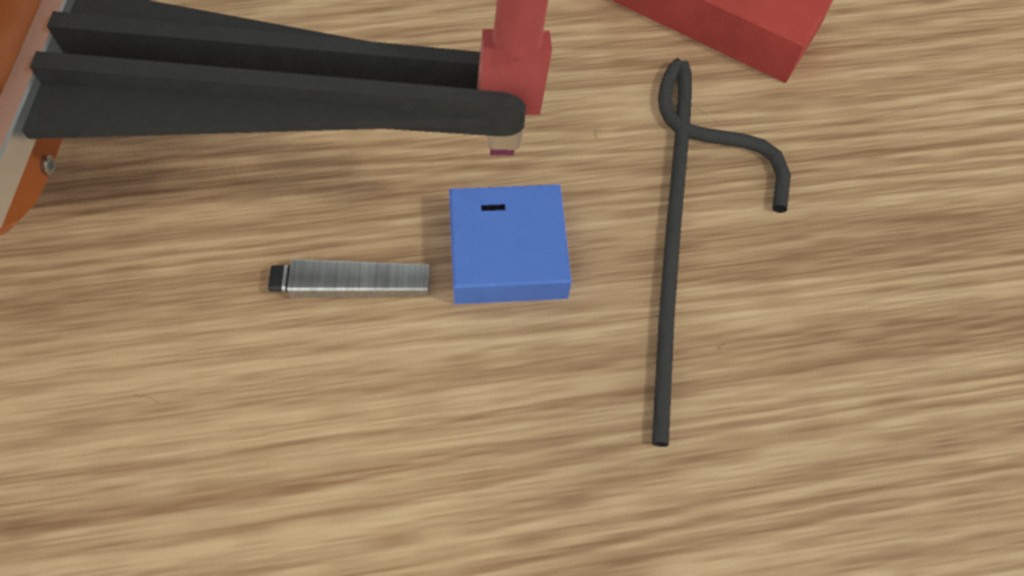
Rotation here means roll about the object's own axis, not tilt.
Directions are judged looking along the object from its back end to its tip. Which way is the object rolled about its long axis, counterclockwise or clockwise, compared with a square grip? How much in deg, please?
7.8° counterclockwise
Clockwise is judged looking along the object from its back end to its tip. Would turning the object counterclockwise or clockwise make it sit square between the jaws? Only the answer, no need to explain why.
Clockwise
